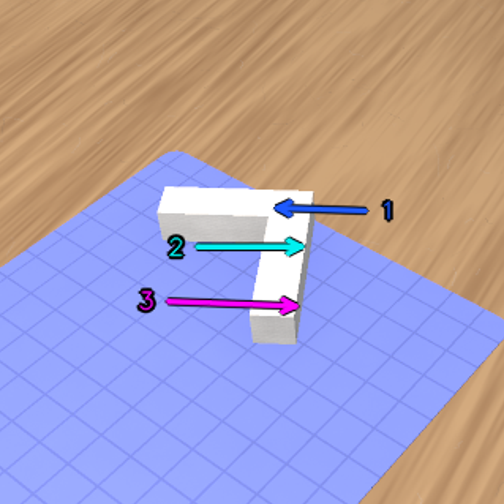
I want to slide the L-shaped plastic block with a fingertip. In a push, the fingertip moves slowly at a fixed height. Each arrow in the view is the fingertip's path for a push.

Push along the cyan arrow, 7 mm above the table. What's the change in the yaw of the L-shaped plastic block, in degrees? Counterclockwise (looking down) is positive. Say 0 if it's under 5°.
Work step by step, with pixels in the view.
The push goes from (197, 246) to (300, 246).
In the view, it goes mostly right.
The center of mass is at (257, 243). Projected to the push's height, it's at (258, 247).
The push's line passes through the center of mass.
Pushing right, through the center of mass, slides it with almost no turn.
Answer: 0
